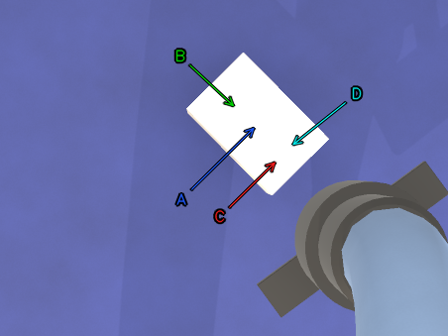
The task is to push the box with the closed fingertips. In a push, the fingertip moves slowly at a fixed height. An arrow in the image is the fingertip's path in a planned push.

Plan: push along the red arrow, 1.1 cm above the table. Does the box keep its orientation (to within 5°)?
No.
